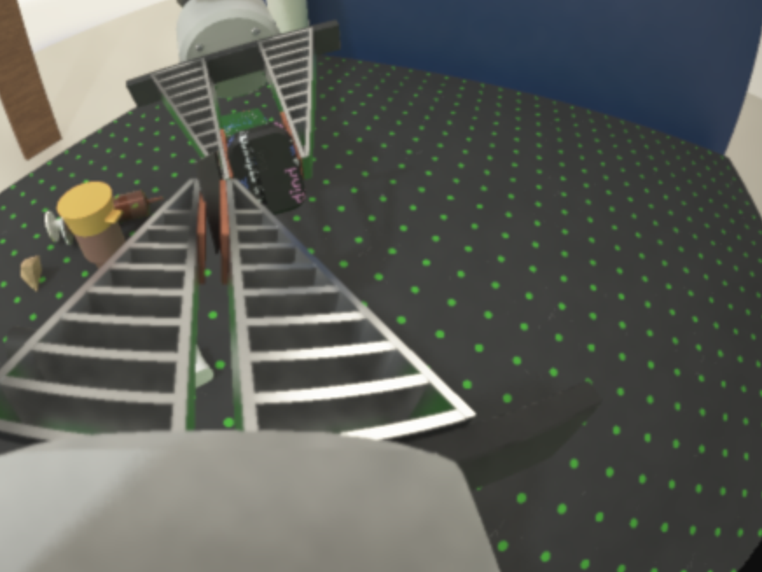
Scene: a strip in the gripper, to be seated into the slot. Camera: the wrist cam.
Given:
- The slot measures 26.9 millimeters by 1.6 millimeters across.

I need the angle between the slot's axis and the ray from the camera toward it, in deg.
16
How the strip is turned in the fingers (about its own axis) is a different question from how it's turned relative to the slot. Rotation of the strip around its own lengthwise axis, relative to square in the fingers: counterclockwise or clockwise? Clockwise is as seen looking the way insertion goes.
counterclockwise
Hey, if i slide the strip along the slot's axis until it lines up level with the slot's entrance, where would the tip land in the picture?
[224, 176]
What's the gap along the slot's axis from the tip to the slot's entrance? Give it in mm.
Unclear from this far: probably 0 to 14 mm. A closer look would settle it.
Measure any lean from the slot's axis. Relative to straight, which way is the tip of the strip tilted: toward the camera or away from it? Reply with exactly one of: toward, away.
away
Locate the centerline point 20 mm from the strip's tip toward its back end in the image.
[218, 191]
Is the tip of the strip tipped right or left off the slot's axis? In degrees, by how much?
4 deg right
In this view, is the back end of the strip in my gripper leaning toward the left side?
Yes
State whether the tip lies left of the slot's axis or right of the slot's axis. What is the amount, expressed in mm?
13.5 mm left
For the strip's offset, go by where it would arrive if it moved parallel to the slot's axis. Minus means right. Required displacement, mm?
-13.5 mm
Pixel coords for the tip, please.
[223, 183]
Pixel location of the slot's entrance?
[256, 176]
